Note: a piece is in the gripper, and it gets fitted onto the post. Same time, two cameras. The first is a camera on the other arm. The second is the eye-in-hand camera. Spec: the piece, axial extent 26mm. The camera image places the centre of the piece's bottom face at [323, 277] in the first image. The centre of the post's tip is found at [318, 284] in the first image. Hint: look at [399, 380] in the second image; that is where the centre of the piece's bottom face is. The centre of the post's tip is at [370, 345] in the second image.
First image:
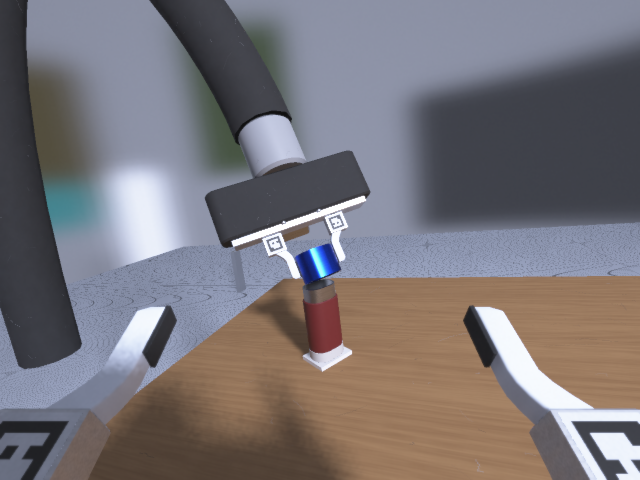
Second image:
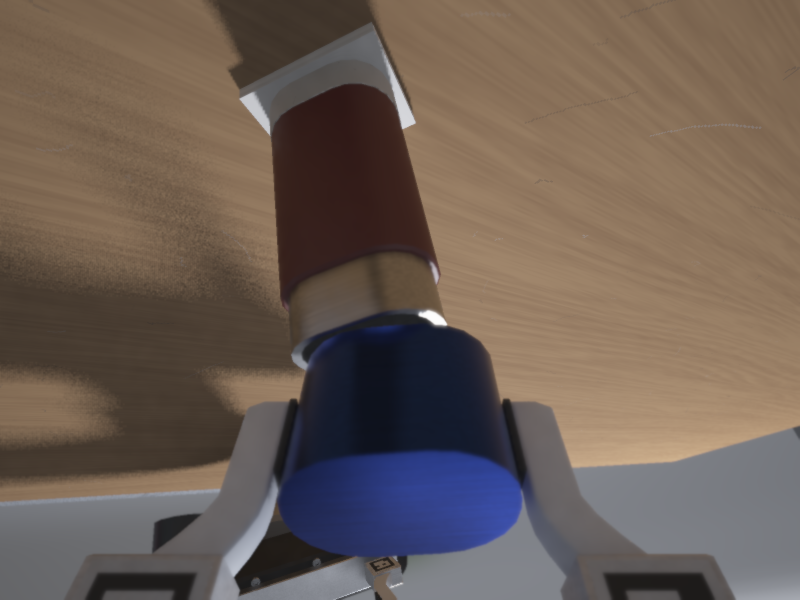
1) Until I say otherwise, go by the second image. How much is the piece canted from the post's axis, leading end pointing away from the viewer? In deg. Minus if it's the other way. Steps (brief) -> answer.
If it were straight, the piece would be seen about 70° from end-on
It's seen about 46° from end-on
Its rear end leans 70 - 46 = 24° toward the viewer, so its leading end points away from the viewer
Answer: 24
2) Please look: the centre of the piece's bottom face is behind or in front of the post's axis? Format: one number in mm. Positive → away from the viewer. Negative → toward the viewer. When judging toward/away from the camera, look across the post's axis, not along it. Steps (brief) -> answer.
The second image: leading end at [399, 380], post at [370, 345]
The first image: leading end at [323, 277], post at [318, 284]
Let g be the gap along the axis, d the offset away from the second image's camera, and s the offset to the right in the second image
s ≈ 4.4 mm
In the second image it looks 7.4 mm out along the axis: 0.91 g + 0.42 d - 0.01 s = 7.4
In the first image it looks 5.5 mm out along the axis: 0.95 g - 0.31 d + 0.09 s = 5.5
Solving: g = 6.5 mm, d = 3.6 mm
Answer: 3.6
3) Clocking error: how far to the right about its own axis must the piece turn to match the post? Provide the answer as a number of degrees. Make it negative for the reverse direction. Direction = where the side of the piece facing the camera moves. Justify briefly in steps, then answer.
Across its leading end, its midline runs from [309, 387] to [493, 372]
Matched to the post, that would run from [318, 404] to [488, 353]
So it's rolled about 17° to the right
Answer: -17
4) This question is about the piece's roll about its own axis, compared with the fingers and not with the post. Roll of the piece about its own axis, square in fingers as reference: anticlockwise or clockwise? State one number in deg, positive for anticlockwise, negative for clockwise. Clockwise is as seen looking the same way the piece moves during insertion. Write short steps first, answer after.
Across its leading end, its midline runs from [309, 387] to [493, 372]
Square in the fingers, that would run from [307, 380] to [492, 380]
So it's rolled about 6° anticlockwise
Answer: 6
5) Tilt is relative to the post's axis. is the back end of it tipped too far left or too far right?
left
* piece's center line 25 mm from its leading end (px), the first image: [313, 252]
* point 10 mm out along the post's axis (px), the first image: [317, 274]
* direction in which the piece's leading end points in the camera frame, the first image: [0.37, 0.91, -0.16]
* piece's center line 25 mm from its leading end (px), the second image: [399, 503]
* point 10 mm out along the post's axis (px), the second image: [378, 395]
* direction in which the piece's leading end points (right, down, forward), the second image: [0.00, -0.60, 0.80]
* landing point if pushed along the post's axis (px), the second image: [394, 349]
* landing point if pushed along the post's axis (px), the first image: [324, 284]
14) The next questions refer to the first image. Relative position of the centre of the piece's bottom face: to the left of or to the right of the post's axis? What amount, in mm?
right, 5.3 mm
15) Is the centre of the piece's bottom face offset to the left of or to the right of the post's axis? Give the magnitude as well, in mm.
right, 5.3 mm
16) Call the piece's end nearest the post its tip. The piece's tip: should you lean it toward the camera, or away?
away
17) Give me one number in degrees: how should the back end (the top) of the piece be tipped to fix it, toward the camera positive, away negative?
+21°
